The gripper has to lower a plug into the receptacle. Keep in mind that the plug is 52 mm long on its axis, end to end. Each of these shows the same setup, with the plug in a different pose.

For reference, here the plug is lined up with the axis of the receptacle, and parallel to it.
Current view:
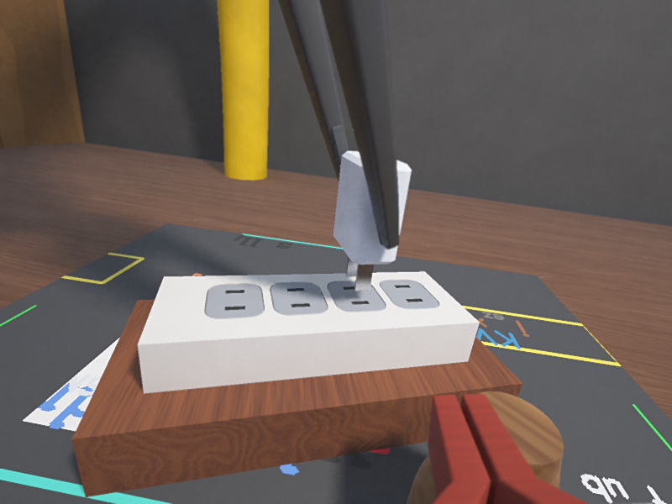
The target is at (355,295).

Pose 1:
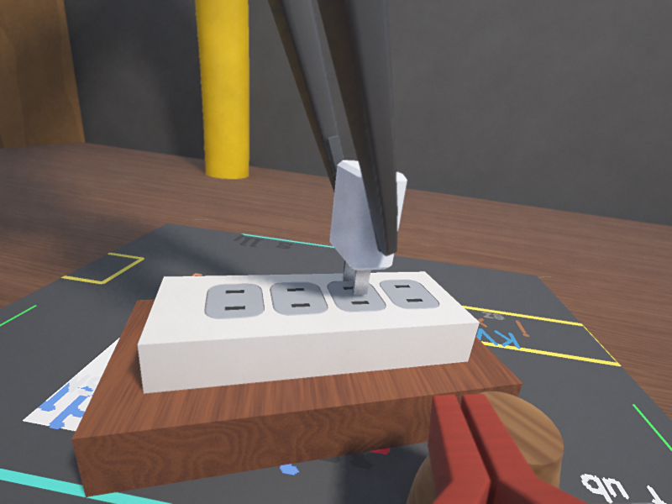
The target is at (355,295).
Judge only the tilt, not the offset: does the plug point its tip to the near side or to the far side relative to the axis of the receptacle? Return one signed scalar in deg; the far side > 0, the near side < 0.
0.0
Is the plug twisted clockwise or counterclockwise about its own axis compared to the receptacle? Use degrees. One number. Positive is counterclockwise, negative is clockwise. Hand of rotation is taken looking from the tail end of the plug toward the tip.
4.0
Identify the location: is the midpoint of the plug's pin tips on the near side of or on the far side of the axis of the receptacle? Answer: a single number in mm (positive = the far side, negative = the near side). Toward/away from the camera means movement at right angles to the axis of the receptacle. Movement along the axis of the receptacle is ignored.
3.8
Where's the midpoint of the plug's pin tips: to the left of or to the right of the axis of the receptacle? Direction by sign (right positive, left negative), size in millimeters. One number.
-1.1

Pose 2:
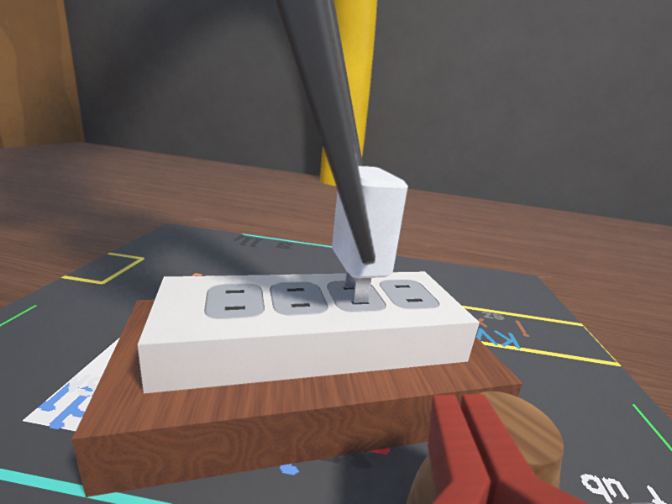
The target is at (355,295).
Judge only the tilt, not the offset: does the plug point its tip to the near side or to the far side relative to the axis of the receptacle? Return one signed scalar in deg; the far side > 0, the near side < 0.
0.1
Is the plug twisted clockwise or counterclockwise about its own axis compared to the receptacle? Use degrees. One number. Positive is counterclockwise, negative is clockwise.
0.0
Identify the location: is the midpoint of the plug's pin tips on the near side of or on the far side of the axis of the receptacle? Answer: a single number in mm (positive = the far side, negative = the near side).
0.0
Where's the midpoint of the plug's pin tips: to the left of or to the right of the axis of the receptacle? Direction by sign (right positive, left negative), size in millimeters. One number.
0.0

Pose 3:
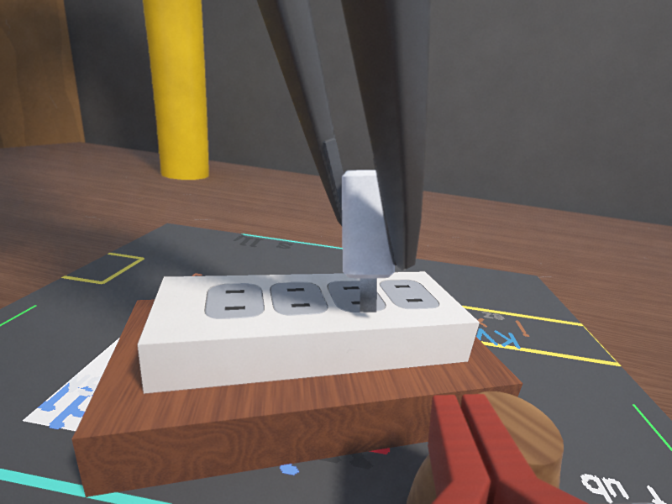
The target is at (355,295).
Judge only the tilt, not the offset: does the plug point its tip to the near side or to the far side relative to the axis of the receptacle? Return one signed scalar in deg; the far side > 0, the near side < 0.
-11.8
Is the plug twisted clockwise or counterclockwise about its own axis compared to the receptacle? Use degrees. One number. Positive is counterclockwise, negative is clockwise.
-19.8
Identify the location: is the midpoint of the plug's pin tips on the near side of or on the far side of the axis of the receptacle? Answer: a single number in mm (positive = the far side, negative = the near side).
-11.9
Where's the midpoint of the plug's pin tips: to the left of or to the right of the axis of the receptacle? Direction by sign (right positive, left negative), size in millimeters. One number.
5.9

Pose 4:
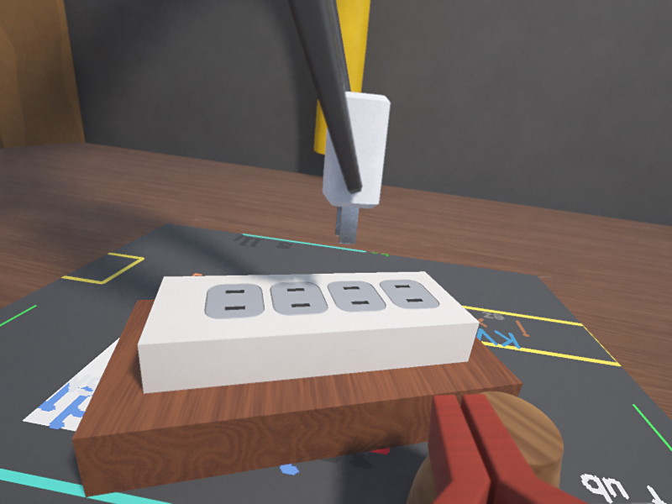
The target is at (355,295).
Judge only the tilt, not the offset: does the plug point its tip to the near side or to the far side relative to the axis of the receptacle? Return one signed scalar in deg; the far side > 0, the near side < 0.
-6.3
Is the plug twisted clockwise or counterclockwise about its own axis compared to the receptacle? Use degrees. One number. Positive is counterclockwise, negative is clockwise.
-8.7
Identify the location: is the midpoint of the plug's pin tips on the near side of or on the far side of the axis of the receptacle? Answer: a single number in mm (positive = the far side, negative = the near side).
-2.3
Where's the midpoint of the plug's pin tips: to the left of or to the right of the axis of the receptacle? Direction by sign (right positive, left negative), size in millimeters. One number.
-7.4

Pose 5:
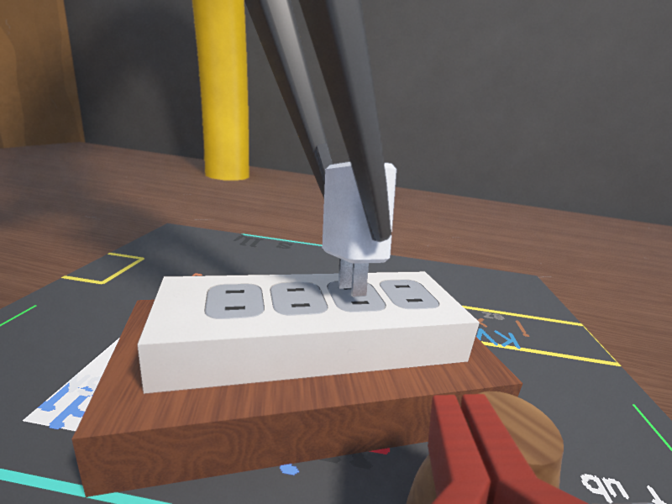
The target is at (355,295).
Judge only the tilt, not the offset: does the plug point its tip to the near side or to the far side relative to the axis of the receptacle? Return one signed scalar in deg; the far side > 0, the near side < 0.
-12.9
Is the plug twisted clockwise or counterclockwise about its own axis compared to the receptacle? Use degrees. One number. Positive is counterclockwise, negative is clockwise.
8.2
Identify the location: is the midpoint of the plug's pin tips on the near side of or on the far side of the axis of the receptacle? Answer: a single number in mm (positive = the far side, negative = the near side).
-3.5
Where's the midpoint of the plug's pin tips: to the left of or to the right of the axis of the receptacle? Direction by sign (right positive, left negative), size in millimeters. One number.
-1.8

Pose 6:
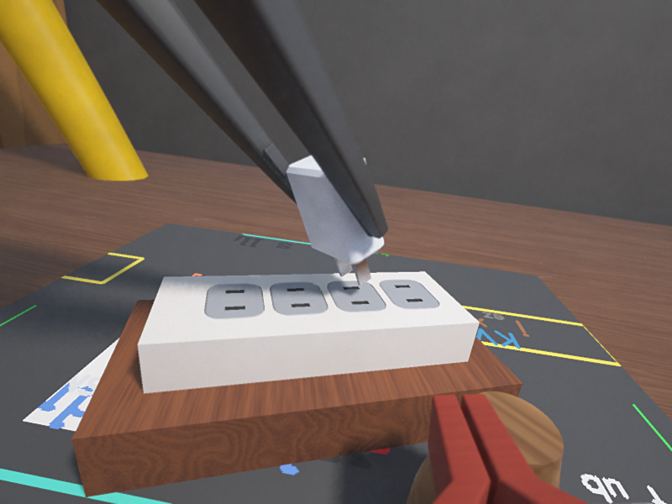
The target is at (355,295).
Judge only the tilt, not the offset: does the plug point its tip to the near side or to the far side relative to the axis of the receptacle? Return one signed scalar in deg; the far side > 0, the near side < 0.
8.8
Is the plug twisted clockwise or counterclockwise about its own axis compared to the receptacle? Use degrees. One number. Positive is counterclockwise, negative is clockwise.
22.2
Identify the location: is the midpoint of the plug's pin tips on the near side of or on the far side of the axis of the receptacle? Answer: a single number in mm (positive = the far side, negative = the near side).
2.9
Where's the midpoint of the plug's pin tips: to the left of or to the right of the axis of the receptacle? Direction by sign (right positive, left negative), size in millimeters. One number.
-1.1

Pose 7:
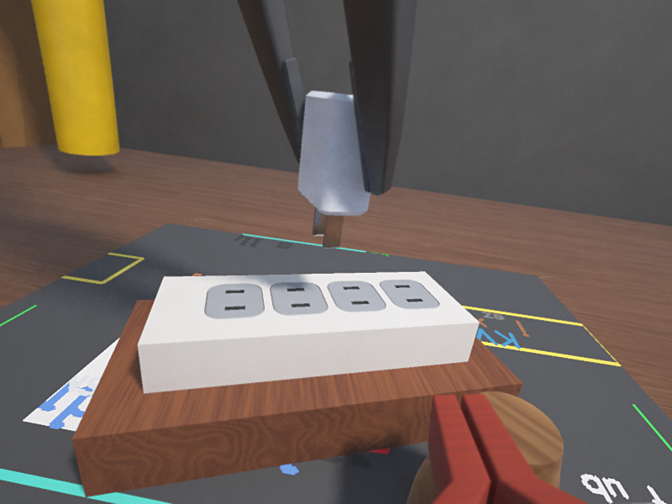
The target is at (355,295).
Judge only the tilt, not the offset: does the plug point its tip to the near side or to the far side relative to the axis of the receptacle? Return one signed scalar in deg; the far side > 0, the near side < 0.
0.7
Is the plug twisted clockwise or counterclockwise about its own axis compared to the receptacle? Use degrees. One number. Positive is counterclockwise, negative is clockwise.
6.5
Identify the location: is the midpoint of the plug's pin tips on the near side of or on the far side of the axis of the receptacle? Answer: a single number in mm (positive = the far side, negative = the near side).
-7.1
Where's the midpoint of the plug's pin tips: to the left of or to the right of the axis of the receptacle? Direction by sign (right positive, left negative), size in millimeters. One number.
-14.8
